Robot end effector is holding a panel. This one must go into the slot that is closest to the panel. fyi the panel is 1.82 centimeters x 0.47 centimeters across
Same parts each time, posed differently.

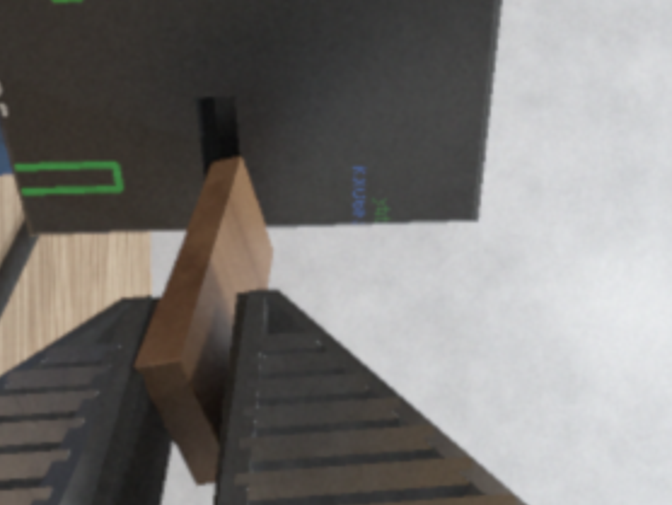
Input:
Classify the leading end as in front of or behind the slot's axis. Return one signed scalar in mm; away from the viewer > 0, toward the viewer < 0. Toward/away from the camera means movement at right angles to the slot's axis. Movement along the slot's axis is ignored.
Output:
+8
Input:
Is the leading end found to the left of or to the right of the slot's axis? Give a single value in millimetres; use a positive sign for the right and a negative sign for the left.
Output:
+5
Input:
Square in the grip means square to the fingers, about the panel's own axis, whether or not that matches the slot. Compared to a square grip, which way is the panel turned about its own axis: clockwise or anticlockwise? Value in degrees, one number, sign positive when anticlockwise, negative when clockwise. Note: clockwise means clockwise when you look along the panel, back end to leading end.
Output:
+13
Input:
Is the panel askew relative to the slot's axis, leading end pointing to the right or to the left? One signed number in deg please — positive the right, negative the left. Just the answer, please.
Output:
+3
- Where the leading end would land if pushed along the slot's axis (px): (244, 206)

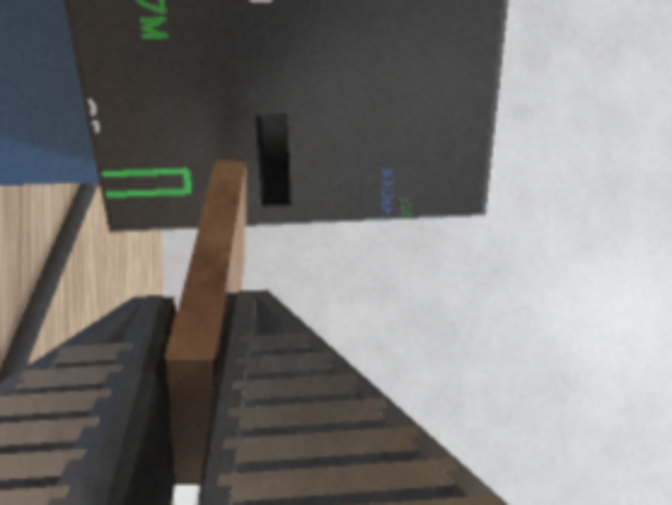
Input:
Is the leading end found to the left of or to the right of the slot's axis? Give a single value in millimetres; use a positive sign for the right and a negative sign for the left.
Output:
-6
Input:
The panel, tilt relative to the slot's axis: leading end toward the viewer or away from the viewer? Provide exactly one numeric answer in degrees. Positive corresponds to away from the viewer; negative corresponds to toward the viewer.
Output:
0
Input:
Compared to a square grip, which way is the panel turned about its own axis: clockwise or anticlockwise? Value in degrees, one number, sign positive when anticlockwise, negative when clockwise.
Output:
-4
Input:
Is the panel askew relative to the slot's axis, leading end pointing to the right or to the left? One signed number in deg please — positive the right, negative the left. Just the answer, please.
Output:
0
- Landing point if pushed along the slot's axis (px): (239, 162)

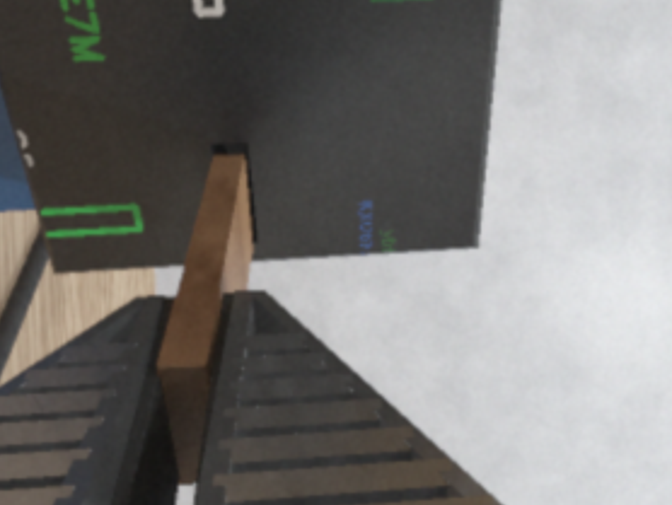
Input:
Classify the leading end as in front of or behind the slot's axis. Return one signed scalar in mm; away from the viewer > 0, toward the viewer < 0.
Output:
0
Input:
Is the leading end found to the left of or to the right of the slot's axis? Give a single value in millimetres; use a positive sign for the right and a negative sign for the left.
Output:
0
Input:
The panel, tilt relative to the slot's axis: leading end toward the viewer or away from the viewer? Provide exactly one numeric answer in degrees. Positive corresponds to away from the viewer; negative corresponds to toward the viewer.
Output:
-1
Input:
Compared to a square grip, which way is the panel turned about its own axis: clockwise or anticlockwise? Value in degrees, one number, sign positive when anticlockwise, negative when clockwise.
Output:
0
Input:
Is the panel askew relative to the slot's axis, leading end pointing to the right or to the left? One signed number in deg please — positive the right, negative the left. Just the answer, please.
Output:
+1
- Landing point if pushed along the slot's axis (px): (235, 196)

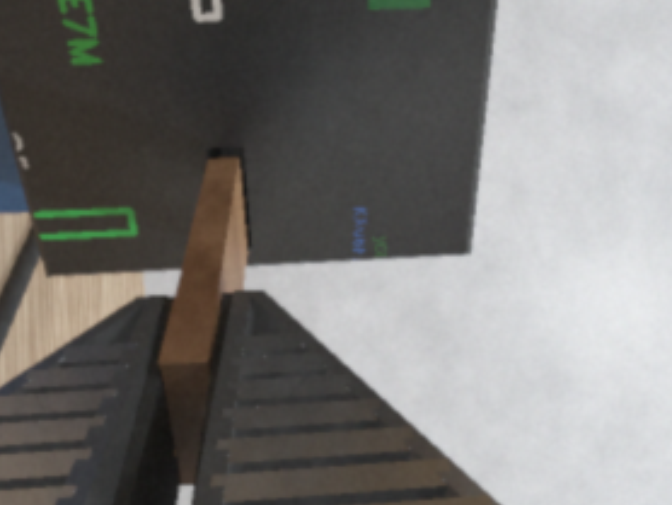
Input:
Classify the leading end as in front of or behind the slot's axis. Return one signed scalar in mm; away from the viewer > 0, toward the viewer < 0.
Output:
0
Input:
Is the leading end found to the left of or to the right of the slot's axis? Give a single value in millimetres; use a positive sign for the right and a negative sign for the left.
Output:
0
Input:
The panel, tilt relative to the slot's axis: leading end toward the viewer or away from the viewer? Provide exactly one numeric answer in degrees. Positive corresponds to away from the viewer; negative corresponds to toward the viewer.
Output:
0
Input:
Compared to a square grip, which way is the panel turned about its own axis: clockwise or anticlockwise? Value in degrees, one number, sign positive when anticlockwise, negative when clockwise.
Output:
0
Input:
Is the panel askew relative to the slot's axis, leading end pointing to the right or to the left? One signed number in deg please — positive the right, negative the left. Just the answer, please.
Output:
0
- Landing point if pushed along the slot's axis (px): (229, 199)

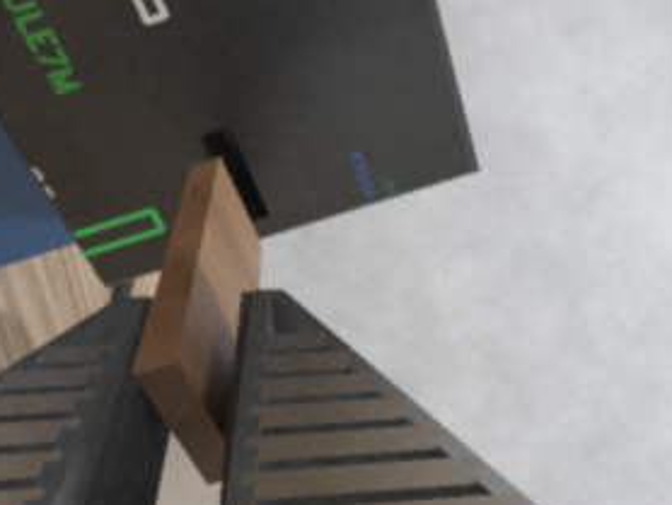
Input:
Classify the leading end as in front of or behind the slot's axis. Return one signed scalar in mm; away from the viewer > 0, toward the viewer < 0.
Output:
-1
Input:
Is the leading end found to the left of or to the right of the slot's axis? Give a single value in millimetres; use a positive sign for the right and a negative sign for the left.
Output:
0
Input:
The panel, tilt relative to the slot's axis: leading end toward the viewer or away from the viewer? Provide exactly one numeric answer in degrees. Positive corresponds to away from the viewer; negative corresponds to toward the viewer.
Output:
0
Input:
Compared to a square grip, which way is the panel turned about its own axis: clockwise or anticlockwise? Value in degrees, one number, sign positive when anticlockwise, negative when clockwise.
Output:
+17
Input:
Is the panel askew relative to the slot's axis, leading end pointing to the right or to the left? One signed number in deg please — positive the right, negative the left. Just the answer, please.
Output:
0
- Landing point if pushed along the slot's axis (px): (233, 175)

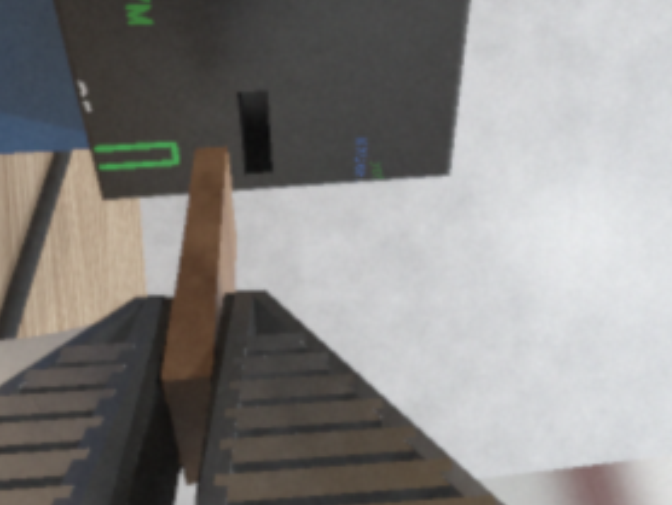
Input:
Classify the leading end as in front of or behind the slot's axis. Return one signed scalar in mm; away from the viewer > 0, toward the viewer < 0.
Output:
-5
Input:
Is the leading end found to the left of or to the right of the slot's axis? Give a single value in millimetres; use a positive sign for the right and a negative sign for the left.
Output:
-6
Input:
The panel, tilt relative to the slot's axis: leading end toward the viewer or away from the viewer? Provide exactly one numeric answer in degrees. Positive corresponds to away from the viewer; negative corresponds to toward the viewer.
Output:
0
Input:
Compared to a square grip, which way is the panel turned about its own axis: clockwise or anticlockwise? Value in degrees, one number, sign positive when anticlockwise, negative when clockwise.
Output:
0
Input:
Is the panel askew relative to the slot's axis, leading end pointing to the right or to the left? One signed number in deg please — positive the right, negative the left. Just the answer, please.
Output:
0
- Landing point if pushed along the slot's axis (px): (224, 112)

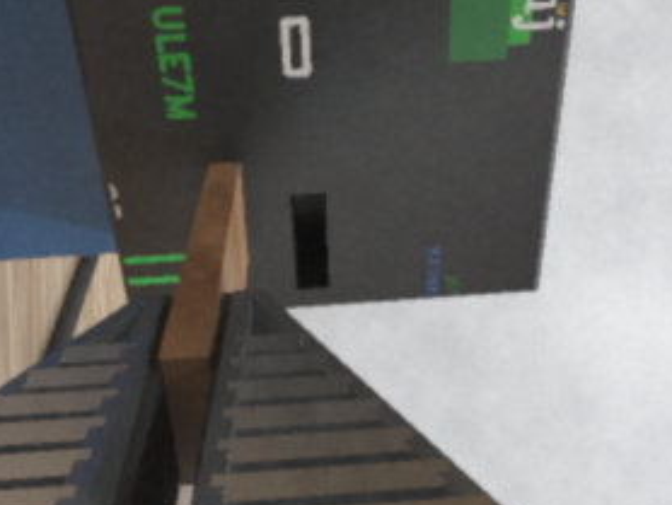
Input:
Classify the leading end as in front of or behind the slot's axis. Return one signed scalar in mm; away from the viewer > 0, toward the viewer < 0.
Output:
-7
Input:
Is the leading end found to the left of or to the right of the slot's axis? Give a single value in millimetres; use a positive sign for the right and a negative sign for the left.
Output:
-14
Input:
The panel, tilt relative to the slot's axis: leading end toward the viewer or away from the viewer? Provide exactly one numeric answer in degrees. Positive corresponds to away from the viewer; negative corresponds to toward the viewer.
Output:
0
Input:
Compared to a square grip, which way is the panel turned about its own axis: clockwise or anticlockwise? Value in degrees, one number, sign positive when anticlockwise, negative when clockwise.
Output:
0
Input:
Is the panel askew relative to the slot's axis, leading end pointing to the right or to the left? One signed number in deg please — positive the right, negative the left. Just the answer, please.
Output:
0
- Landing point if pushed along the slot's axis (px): (230, 206)

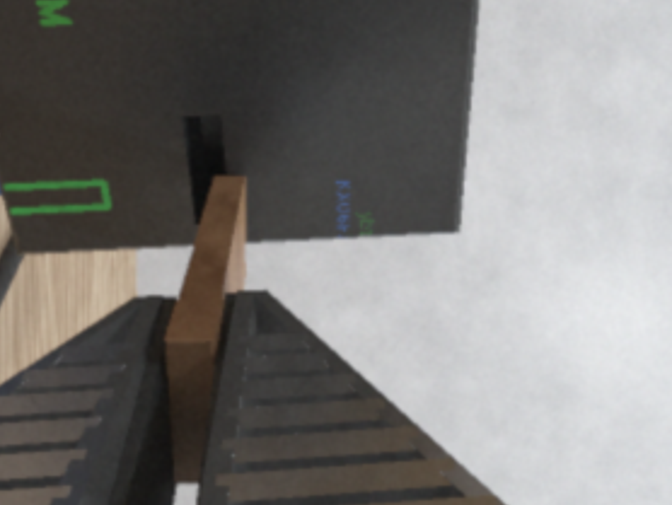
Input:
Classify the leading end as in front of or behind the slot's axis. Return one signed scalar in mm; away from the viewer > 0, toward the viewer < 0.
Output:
+9
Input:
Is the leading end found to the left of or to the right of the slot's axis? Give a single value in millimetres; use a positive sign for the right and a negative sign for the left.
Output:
+5
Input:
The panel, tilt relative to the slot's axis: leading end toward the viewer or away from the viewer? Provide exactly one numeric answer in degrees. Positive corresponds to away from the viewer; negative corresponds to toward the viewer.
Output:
+6
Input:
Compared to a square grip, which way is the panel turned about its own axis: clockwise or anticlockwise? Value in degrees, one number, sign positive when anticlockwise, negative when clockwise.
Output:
-3
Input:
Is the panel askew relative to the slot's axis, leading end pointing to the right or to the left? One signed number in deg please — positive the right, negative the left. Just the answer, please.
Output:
+2
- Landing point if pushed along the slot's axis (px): (231, 223)
